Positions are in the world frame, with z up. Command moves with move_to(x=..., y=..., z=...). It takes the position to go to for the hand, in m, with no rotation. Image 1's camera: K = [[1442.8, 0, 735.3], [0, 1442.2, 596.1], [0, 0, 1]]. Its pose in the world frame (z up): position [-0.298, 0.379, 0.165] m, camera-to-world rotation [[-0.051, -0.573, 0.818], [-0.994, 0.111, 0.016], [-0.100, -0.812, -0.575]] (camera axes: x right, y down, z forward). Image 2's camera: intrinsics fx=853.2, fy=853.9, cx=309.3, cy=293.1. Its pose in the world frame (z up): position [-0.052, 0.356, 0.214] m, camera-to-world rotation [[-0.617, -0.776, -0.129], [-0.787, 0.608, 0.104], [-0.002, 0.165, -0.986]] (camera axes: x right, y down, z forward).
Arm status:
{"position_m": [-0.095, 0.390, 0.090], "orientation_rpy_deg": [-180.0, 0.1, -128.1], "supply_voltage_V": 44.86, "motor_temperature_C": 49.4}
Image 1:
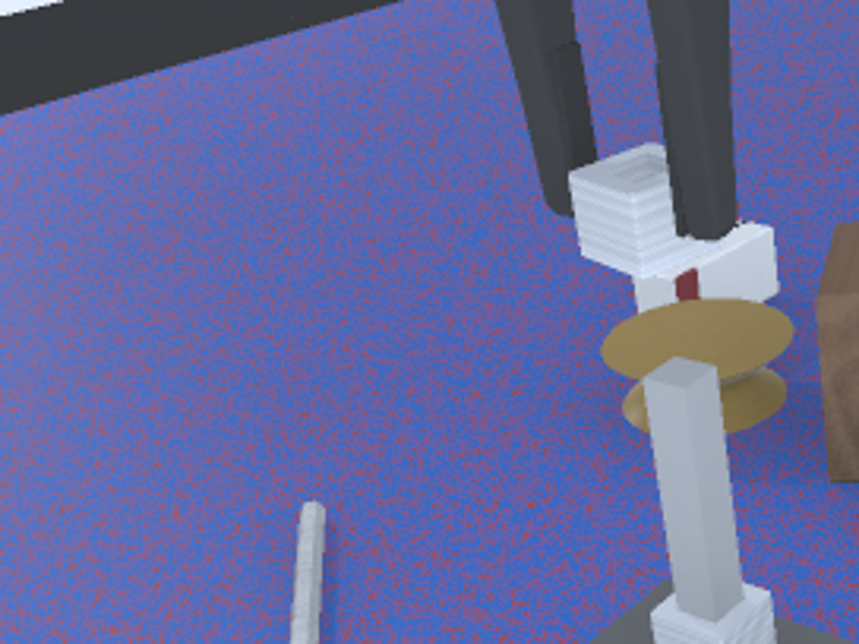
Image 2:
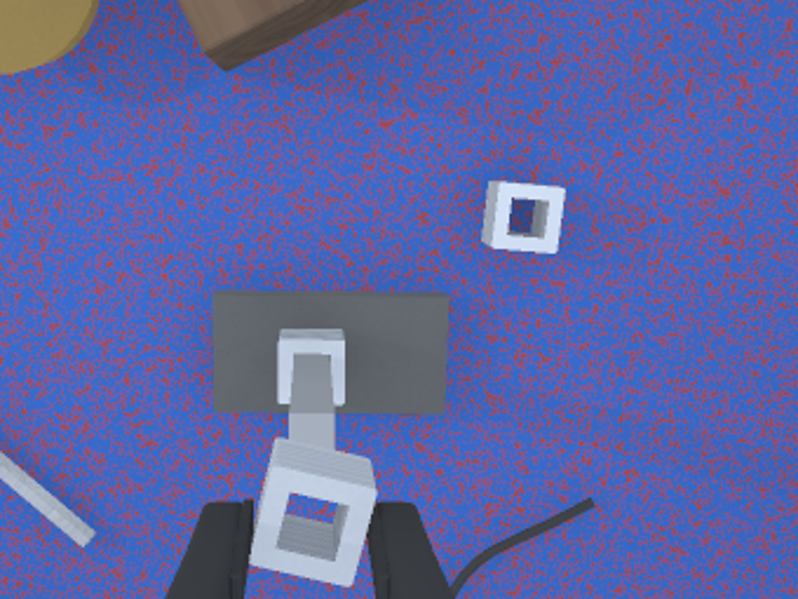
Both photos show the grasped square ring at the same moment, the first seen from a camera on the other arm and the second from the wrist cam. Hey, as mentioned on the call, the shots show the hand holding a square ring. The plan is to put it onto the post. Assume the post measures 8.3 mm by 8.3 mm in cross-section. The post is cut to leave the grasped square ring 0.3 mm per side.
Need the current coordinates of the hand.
[-0.095, 0.390, 0.090]

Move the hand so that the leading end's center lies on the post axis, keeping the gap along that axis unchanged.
move_to(x=-0.093, y=0.389, z=0.090)
